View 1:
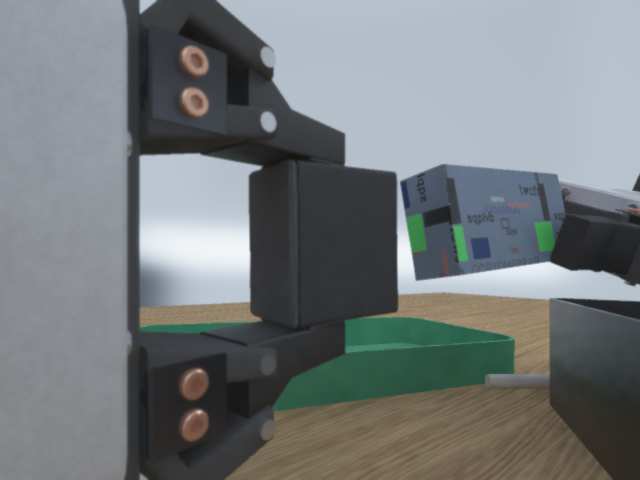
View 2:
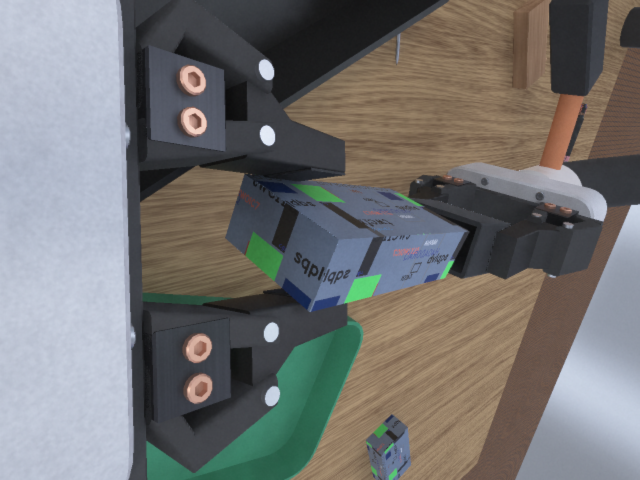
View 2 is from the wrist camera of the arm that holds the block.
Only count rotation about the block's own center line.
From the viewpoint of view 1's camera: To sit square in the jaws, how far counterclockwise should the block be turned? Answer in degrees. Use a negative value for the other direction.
-29.1
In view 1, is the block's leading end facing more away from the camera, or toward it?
toward
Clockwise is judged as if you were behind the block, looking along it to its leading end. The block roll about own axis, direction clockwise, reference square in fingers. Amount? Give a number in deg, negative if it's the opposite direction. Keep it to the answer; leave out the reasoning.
29.1
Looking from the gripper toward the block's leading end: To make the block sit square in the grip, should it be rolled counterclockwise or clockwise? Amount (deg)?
29.1 deg counterclockwise
